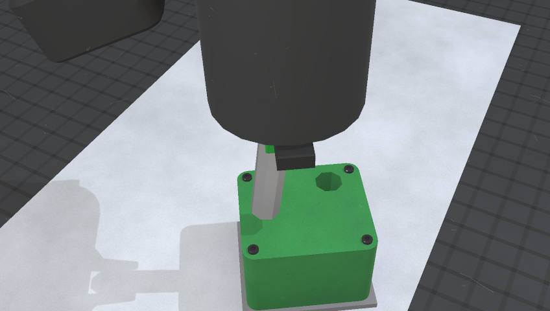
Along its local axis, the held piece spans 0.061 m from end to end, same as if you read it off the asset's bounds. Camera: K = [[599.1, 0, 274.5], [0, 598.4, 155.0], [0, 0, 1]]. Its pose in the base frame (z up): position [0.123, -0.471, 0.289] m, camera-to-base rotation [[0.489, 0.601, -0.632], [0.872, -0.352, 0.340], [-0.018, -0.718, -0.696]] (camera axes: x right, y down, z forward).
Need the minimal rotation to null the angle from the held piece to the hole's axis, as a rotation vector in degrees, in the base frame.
[6, -3, 0]
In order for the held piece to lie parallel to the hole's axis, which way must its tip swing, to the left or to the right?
right
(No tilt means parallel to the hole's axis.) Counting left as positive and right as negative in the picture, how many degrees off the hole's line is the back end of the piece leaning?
-7°
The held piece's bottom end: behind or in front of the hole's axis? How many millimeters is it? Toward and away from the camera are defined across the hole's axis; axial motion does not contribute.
30.4 mm in front
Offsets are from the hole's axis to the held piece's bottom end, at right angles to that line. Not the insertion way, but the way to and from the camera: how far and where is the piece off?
30.4 mm too close to the camera
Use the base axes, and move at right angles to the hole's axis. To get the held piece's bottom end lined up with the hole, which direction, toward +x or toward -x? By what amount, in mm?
9.0 mm -x
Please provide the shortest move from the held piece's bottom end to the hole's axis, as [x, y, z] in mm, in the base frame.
[-9.0, 43.5, 0.0]
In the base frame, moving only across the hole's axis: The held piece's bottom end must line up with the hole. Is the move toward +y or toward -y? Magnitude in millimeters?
43.5 mm +y
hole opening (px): (328, 181)
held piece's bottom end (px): (265, 208)
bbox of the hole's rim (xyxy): [315, 172, 341, 191]
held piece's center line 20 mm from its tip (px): (268, 181)
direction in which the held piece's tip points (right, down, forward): [-0.10, 0.71, 0.69]
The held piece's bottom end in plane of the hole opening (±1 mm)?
no
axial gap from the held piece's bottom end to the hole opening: 11.8 mm
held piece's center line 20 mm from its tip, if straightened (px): (263, 180)
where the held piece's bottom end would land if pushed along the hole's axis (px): (265, 224)
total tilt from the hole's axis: 7 deg
